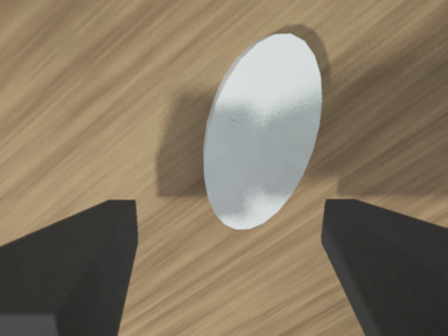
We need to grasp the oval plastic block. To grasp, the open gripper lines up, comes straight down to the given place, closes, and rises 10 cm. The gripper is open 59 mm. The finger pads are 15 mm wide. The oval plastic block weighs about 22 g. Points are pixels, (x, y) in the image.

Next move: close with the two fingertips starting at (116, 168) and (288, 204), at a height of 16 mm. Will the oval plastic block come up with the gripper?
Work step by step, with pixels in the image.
Way in: clear.
Between the pads: nothing. They close 3 mm short of it.
Answer: No
